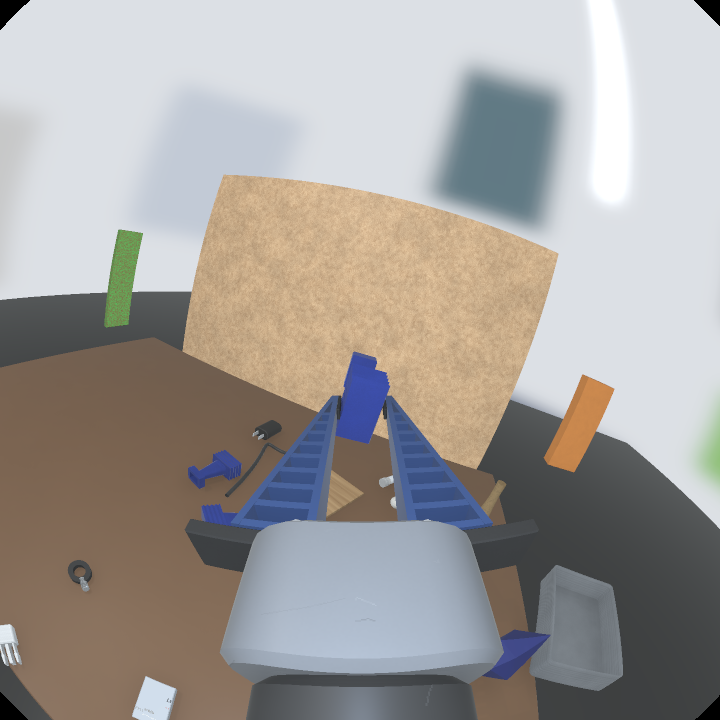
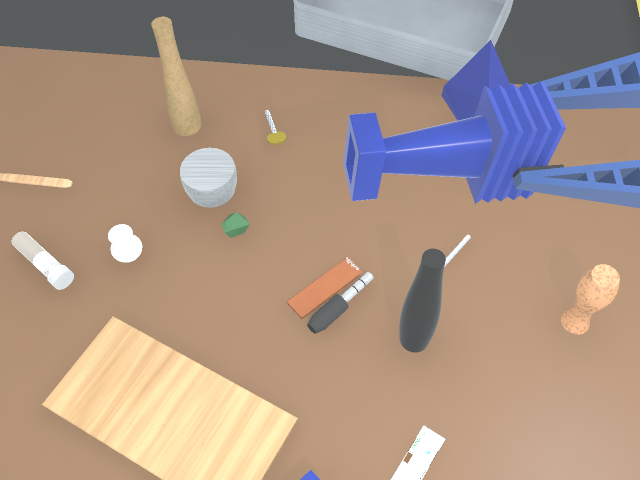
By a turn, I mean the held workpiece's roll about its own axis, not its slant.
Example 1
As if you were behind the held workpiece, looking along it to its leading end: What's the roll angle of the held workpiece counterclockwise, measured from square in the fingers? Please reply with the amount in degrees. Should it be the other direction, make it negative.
-17

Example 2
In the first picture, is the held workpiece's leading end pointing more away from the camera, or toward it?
away

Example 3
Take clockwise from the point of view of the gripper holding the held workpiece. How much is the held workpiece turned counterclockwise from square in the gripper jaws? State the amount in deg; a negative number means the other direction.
-17
